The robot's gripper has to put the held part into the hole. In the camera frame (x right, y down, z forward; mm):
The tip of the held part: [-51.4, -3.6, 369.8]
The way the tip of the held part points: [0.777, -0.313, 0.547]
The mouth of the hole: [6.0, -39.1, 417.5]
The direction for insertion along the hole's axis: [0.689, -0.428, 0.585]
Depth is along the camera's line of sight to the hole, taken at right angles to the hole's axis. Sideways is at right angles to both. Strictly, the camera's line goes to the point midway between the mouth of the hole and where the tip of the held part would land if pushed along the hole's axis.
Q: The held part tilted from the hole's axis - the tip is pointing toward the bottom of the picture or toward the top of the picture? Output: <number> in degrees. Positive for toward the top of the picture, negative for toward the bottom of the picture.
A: -8
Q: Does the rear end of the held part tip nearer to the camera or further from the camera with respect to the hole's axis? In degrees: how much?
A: Further, 3°
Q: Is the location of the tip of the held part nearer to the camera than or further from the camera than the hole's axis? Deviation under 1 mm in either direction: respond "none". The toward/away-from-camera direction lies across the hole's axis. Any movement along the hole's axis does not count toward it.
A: none
